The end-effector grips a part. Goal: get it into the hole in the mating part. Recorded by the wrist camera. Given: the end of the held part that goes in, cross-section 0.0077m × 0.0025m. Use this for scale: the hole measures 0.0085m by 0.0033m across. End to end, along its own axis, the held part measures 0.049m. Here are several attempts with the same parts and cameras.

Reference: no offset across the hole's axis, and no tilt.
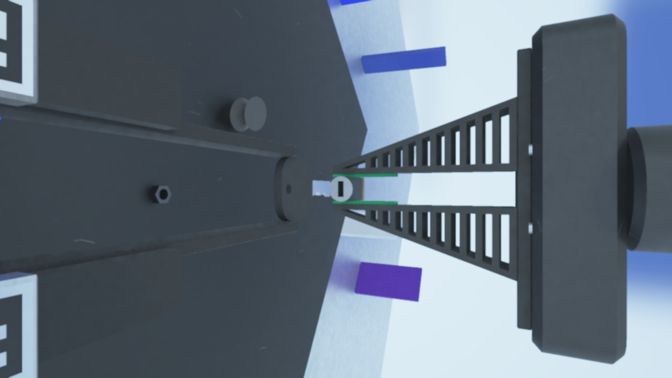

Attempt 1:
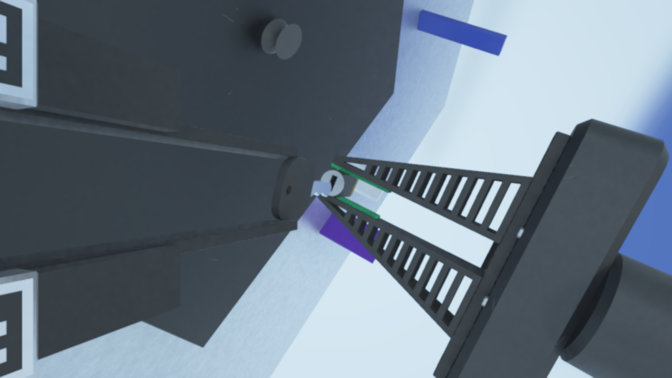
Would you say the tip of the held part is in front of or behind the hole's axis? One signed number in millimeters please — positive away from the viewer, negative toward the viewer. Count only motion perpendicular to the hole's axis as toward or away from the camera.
-2
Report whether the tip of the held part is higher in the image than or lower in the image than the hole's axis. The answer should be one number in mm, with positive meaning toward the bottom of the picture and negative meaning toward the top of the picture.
3
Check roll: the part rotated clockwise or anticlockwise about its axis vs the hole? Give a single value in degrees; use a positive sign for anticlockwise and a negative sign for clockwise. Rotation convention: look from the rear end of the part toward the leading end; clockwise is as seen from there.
10
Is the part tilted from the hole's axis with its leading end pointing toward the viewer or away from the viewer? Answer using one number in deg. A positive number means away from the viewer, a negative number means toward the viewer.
0
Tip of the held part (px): [328, 189]
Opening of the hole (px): [332, 183]
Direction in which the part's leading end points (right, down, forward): [0.38, 0.00, 0.93]

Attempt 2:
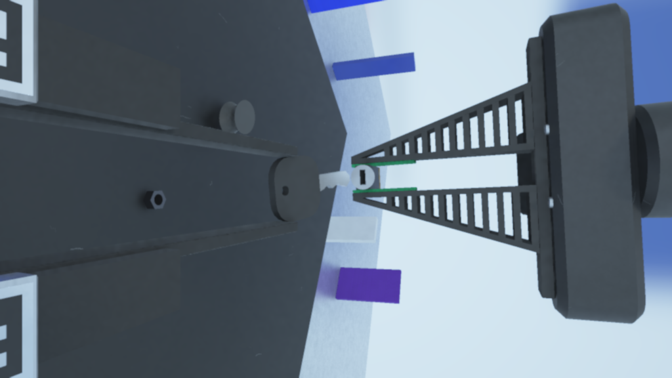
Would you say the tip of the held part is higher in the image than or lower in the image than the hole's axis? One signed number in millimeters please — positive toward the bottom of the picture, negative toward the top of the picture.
1
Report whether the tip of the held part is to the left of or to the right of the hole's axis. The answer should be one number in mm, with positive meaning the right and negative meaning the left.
0
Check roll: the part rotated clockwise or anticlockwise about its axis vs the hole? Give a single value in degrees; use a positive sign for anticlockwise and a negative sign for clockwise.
-3
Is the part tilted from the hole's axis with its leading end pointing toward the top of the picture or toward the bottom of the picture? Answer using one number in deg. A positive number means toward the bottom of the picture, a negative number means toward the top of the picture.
-8
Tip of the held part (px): [347, 178]
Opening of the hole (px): [362, 177]
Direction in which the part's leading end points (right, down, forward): [0.62, -0.14, 0.78]

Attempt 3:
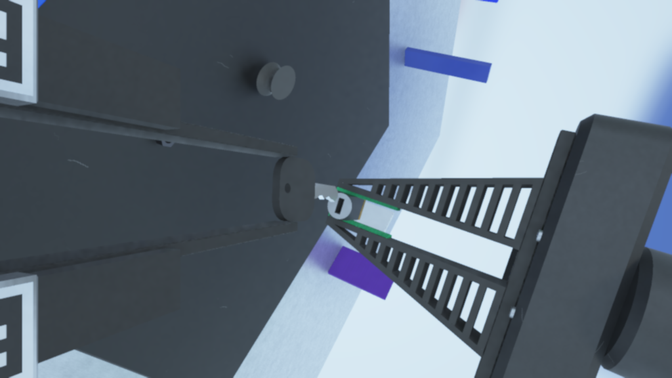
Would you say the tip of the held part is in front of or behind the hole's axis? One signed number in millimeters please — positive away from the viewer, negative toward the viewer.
-1
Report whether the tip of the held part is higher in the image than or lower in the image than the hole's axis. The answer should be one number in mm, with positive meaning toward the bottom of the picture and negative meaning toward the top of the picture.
-6
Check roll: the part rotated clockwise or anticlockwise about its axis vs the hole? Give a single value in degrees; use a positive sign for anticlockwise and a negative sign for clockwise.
17
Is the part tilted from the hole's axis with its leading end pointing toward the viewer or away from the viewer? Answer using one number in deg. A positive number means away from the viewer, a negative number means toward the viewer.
-5
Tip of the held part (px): [335, 194]
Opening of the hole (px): [339, 206]
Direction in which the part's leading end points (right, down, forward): [0.46, 0.07, 0.88]

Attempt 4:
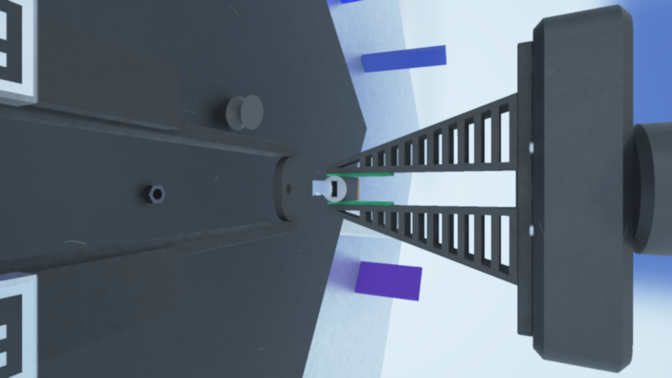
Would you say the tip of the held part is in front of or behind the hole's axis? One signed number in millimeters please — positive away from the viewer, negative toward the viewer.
0
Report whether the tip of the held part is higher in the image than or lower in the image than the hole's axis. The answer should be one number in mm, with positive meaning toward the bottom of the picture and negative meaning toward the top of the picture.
0
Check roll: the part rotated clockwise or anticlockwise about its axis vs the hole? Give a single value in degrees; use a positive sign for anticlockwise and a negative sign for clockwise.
0
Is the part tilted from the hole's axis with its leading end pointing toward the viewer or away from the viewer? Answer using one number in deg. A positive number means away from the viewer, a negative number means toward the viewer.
0
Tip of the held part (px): [329, 189]
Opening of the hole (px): [334, 188]
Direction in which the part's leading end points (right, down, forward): [0.39, 0.00, 0.92]

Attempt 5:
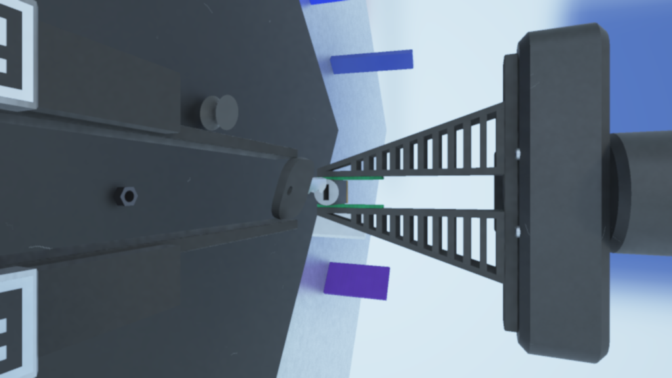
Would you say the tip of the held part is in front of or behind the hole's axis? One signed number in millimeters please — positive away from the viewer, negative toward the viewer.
-1
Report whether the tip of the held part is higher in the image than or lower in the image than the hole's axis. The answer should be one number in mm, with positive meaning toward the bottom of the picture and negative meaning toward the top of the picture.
-4
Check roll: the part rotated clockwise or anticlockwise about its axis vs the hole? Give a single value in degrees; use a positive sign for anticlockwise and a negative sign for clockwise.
-19
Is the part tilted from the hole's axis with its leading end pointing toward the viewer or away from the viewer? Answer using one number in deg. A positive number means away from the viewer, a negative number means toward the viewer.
0
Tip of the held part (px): [323, 185]
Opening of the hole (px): [326, 192]
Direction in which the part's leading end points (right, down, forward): [0.31, -0.05, 0.95]

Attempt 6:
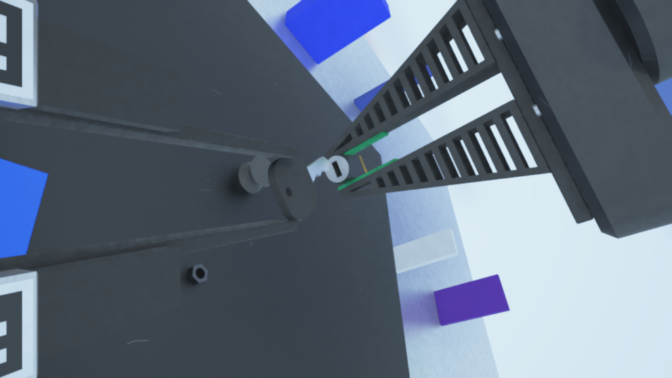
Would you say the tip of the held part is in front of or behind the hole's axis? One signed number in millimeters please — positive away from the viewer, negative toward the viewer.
3
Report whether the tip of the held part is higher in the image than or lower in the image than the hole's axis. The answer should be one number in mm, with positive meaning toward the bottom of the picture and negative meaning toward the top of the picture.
-3
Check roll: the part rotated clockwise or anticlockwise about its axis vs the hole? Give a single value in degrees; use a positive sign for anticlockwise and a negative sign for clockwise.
-9
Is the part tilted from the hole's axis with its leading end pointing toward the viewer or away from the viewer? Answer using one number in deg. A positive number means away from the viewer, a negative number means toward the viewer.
8
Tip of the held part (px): [326, 162]
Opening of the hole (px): [336, 169]
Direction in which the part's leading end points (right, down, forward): [0.35, -0.34, 0.88]

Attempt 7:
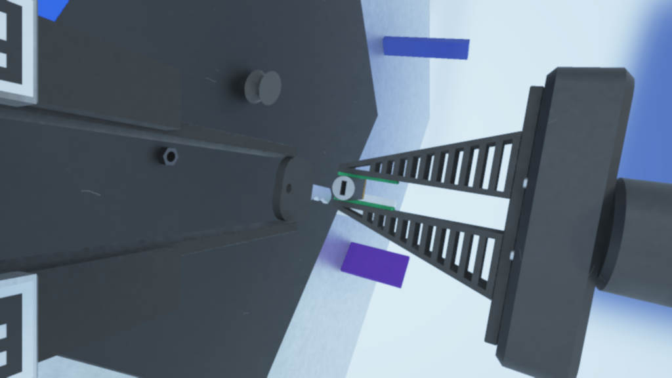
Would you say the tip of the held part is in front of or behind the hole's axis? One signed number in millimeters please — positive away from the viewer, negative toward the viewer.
-2
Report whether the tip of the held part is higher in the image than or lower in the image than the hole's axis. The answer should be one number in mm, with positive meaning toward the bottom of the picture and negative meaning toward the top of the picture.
4
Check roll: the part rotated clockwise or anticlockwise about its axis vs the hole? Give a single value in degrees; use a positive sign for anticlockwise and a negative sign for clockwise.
3
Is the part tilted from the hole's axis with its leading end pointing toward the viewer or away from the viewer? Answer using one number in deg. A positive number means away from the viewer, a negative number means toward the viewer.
1
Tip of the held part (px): [328, 196]
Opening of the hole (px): [343, 188]
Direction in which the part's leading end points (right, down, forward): [0.38, 0.09, 0.92]
